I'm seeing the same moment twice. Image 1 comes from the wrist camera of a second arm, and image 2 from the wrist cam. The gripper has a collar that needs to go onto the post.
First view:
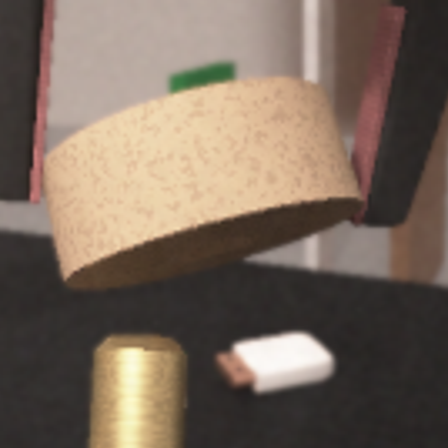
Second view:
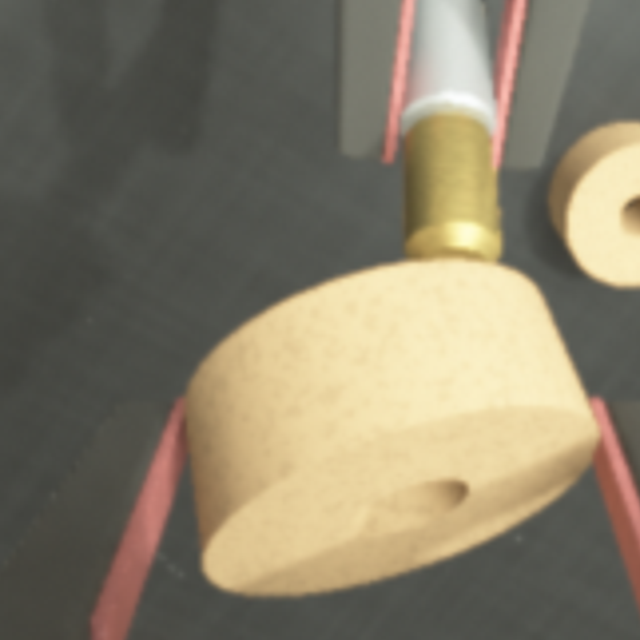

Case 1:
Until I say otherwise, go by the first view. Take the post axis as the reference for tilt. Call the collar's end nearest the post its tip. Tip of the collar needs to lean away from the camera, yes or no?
No
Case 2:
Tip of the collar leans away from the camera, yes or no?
Yes
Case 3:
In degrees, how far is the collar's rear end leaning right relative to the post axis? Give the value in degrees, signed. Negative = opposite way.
-16
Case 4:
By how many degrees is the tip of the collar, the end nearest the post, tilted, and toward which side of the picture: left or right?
16° to the right
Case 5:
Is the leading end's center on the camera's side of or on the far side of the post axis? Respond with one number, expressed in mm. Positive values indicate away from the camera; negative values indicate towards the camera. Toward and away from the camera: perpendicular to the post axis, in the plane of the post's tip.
3.2
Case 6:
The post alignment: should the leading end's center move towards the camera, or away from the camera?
Towards
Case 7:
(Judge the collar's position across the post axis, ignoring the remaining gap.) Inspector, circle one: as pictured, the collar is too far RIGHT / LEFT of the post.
Right
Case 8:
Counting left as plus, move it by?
9.9 mm
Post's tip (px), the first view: [140, 338]
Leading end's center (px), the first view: [213, 249]
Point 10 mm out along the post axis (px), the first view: [143, 265]
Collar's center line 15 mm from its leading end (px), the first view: [186, 152]
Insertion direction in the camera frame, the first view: [-0.04, 0.96, -0.26]
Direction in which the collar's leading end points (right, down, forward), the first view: [0.24, 0.94, -0.23]
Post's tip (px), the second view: [453, 264]
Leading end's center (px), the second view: [371, 366]
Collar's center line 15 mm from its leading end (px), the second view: [406, 494]
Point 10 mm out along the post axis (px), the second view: [456, 336]
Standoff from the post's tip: 13.2 mm
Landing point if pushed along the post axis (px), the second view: [373, 269]
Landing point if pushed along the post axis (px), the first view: [212, 342]
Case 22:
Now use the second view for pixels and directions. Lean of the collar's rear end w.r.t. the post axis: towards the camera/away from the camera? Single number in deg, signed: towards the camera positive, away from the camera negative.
-1
